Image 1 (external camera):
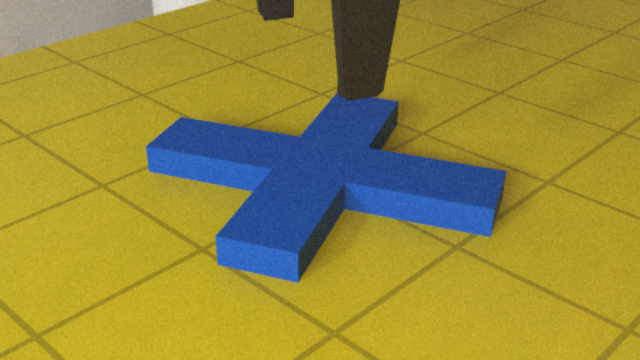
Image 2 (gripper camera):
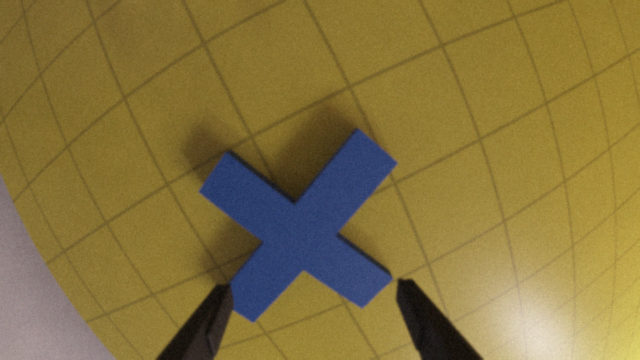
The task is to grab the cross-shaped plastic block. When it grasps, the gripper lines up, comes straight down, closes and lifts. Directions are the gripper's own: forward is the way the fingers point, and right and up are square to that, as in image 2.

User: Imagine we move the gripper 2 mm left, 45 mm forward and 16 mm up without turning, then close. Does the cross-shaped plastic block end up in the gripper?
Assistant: No

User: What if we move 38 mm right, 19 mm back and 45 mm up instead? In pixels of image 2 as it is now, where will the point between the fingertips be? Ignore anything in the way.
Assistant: (436, 194)

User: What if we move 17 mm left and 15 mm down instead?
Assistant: (275, 324)
